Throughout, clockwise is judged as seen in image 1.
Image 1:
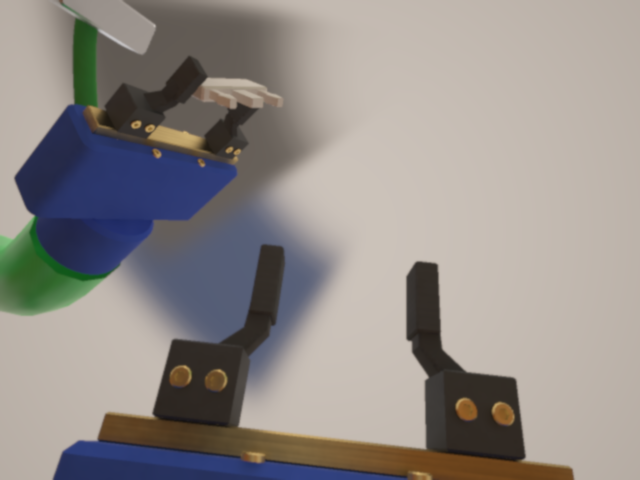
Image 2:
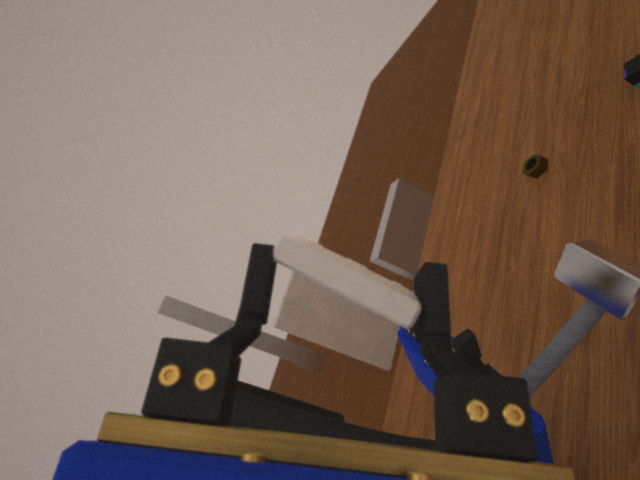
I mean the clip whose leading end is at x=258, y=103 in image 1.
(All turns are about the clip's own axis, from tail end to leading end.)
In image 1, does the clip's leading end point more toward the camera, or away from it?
Toward
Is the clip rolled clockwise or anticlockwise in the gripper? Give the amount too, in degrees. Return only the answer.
Anticlockwise, 19°
